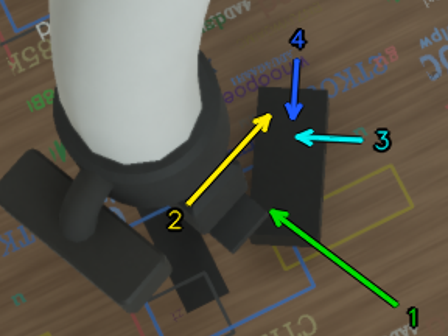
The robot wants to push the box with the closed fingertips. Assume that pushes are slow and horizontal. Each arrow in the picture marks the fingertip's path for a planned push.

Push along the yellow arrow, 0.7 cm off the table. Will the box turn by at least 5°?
Yes.
